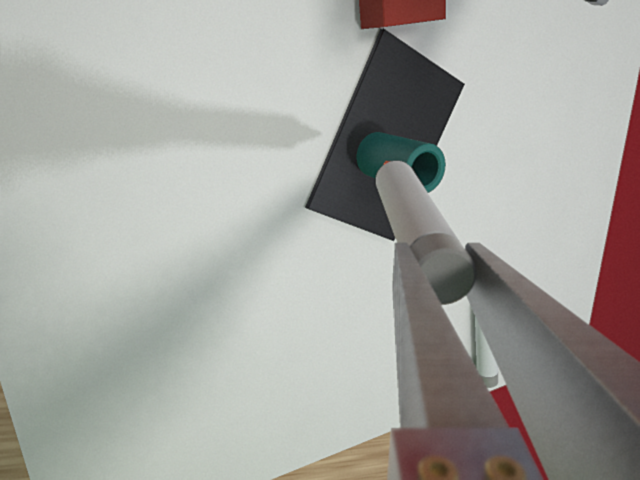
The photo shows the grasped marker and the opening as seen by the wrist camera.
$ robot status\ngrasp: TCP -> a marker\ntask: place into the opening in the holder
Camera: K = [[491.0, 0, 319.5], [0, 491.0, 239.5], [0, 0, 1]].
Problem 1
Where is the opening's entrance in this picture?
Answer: (425, 169)

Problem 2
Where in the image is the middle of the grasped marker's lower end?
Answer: (386, 162)

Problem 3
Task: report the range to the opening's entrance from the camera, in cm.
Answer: 29.4 cm

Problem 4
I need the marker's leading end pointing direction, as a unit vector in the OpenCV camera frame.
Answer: [0.00, -0.39, 0.92]

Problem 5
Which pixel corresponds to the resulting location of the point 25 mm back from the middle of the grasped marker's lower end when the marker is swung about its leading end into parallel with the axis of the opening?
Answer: (414, 171)

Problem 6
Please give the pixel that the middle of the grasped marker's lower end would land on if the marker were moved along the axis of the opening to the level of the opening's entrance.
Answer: (384, 162)

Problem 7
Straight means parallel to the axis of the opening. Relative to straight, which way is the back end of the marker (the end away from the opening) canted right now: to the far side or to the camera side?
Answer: Camera side

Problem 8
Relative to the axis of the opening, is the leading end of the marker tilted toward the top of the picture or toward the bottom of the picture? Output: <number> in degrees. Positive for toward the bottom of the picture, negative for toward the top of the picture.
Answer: -11

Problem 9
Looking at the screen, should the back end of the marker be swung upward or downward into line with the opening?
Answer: upward

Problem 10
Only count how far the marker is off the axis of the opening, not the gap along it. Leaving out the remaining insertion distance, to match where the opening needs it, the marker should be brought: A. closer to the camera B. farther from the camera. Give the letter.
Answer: B

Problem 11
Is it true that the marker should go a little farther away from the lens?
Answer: Yes
